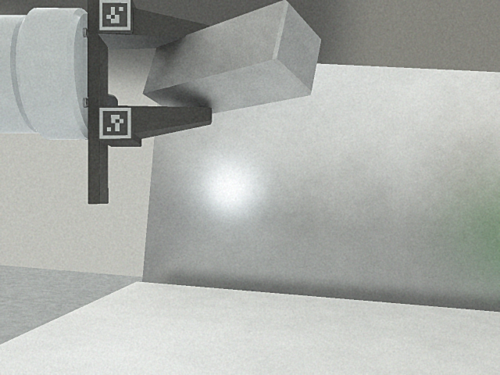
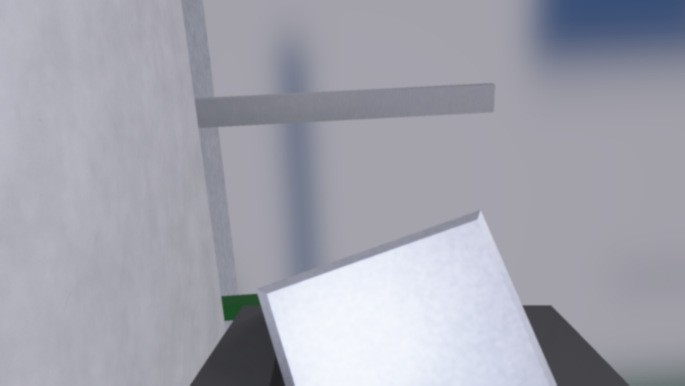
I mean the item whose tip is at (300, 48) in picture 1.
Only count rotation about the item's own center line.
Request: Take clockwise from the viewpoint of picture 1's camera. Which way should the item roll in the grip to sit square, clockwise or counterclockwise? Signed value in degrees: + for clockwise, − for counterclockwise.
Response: -19
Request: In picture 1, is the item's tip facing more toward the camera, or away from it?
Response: Toward
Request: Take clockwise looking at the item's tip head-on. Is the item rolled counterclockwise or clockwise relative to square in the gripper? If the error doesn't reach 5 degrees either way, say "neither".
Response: Clockwise
